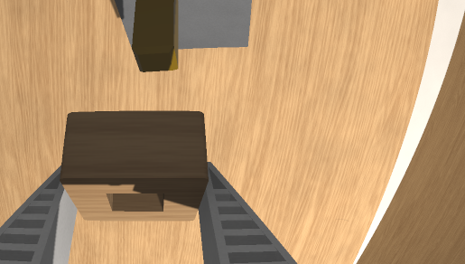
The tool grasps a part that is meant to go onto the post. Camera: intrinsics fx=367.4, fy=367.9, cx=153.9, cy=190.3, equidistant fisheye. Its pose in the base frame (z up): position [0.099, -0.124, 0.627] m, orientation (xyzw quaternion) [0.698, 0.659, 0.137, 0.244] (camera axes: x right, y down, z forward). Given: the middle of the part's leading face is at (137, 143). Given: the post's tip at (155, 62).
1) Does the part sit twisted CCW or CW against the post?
It sits twisted 9° CW.

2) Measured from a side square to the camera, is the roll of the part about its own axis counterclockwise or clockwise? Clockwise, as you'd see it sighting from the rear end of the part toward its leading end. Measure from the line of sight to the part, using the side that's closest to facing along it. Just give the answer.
Counterclockwise

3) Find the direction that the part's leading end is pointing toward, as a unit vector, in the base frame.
[-0.61, -0.05, -0.79]

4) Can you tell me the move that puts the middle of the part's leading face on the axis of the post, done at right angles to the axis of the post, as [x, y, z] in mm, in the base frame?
[-0.3, 5.2, 0.3]

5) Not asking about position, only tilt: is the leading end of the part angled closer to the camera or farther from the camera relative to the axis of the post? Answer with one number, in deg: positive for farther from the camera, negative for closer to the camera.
+5

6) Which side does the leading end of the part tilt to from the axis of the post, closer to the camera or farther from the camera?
Farther

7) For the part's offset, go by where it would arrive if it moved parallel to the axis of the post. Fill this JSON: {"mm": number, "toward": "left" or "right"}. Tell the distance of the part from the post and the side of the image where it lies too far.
{"mm": 5.0, "toward": "left"}

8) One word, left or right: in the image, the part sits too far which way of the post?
left

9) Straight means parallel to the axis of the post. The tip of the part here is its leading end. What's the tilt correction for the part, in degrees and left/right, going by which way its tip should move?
2° right

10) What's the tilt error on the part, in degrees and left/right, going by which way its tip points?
2° left

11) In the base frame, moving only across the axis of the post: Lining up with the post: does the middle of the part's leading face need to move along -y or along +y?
+y

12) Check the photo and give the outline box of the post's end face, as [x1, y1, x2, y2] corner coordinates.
[137, 52, 172, 72]

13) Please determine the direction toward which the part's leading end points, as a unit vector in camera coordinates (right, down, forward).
[0.00, -0.93, 0.36]

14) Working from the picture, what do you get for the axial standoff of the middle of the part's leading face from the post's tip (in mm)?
32.0

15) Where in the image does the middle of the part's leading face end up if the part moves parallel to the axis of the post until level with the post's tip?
(142, 64)

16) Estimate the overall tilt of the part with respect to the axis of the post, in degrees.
6
